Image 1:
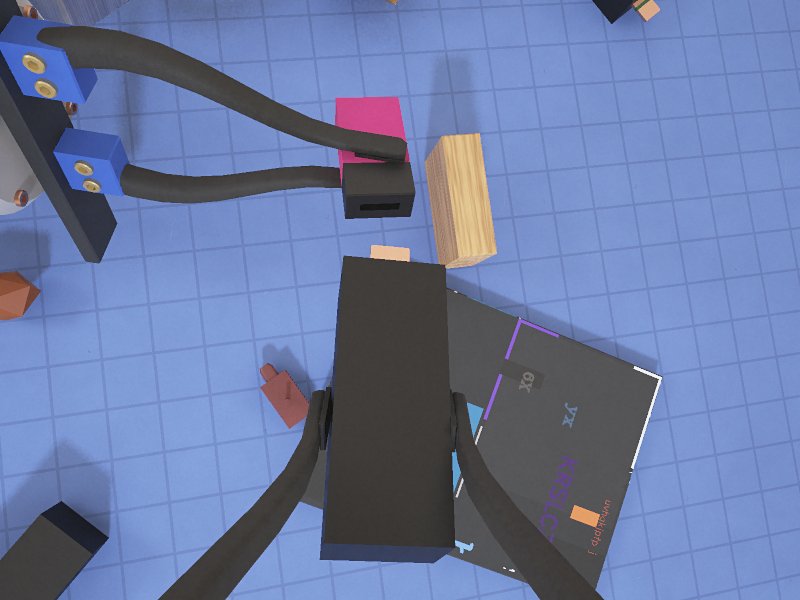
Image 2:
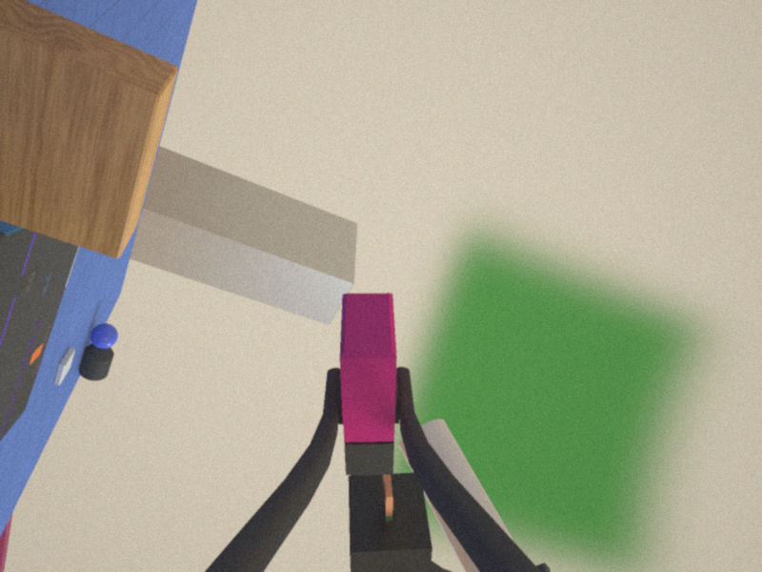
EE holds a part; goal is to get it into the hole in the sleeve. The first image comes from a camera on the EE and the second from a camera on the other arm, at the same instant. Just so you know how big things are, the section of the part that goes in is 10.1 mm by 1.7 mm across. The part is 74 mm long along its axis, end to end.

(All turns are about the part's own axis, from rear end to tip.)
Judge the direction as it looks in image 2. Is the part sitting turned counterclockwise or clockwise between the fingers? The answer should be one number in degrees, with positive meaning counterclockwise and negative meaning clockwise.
7
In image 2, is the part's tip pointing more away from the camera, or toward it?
toward
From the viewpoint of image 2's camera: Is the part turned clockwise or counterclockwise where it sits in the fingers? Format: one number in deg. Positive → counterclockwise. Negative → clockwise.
7
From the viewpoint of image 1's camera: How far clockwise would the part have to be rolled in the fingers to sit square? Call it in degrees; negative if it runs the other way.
-7
